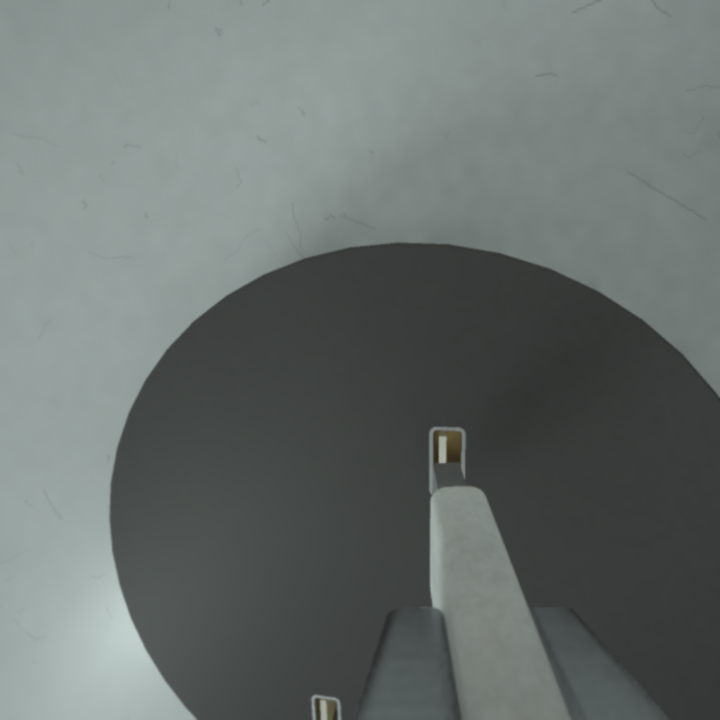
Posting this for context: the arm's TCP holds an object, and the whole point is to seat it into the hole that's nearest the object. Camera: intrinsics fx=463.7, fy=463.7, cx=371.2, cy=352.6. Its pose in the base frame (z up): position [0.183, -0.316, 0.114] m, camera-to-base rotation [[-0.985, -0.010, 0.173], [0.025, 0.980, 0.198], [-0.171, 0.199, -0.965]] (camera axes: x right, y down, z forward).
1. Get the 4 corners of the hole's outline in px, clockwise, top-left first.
(433, 429), (462, 430), (461, 495), (433, 493)
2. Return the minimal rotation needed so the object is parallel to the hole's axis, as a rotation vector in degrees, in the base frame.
[4, 9, 0]
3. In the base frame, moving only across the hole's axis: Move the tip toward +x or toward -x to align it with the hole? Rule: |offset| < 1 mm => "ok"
ok
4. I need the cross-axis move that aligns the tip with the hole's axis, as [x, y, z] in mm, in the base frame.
[-0.2, -1.7, 0.0]
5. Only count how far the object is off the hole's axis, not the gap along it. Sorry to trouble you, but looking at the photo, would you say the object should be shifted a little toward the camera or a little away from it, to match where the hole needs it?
toward
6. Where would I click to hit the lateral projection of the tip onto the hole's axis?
(446, 484)
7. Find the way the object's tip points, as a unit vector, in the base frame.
[0.15, -0.08, -0.99]
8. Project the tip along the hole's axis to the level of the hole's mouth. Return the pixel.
(446, 471)
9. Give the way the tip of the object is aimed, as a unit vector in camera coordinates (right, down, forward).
[0.02, -0.27, 0.96]
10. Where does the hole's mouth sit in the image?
(447, 462)
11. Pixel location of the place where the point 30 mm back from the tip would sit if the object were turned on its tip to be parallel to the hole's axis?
(440, 633)
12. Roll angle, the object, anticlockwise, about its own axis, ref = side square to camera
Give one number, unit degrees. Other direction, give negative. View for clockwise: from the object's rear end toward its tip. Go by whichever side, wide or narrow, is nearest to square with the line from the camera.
-12
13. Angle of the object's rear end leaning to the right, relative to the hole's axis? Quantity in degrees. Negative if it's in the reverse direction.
9
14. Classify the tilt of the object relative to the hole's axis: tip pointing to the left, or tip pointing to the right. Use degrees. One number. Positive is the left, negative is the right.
9
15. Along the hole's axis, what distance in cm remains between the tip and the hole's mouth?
0.86 cm
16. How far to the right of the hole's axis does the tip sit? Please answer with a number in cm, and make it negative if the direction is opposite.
-0.01
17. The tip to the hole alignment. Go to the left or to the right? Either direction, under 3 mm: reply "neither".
neither
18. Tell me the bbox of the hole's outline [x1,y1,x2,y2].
[433, 429, 462, 495]
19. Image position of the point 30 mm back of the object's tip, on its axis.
(483, 654)
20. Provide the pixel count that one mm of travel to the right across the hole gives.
5.5
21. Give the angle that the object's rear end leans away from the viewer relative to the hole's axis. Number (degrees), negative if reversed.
4
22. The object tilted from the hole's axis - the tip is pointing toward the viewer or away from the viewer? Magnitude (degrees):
toward, 4°
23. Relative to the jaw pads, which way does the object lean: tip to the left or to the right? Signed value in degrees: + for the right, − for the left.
0
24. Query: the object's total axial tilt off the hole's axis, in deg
10°
